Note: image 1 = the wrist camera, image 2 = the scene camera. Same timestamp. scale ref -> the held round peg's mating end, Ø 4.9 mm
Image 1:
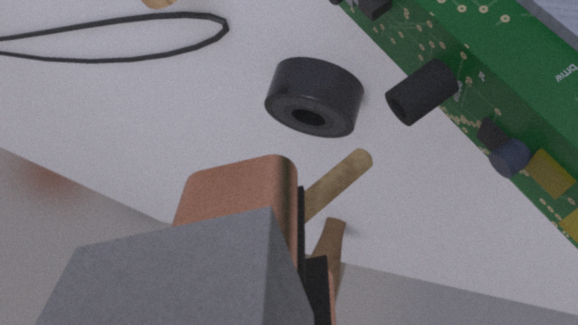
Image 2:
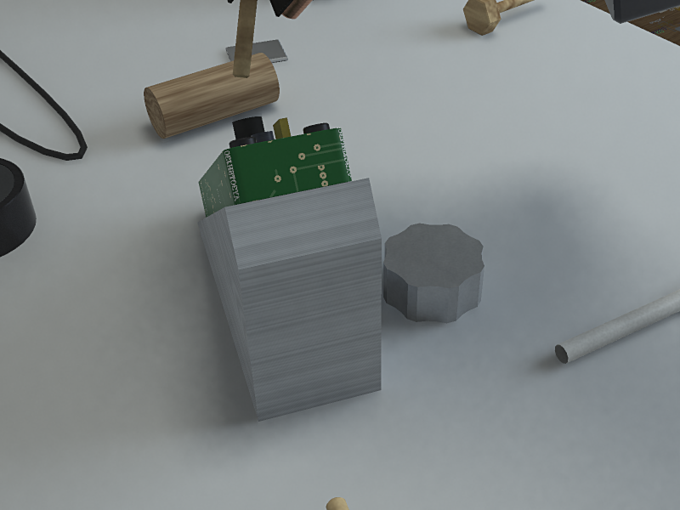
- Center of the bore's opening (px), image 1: [398, 109]
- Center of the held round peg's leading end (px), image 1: [365, 156]
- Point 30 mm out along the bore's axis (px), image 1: [283, 191]
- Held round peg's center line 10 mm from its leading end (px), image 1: [332, 184]
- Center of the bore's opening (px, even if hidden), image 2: [246, 119]
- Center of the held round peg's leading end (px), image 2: [240, 77]
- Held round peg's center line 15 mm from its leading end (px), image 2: [246, 25]
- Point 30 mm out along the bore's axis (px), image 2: [225, 19]
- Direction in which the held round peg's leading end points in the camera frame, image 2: [-0.12, 0.98, 0.14]
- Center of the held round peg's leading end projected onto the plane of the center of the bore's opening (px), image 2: [249, 117]
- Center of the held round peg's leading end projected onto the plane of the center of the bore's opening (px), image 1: [411, 123]

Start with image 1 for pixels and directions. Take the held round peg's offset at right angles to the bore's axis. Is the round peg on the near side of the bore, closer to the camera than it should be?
Yes

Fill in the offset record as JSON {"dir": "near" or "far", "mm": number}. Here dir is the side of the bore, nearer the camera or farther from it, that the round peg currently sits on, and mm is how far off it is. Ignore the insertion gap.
{"dir": "near", "mm": 2}

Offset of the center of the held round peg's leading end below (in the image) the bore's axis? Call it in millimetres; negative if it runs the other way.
4

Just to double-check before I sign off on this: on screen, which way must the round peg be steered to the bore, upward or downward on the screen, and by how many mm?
Upward, 4 mm

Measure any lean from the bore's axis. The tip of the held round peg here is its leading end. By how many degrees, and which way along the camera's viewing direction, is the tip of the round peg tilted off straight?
19.3° away from the camera

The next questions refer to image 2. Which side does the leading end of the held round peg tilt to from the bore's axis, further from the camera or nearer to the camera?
Further

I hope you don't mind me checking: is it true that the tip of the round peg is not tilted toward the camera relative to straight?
Yes
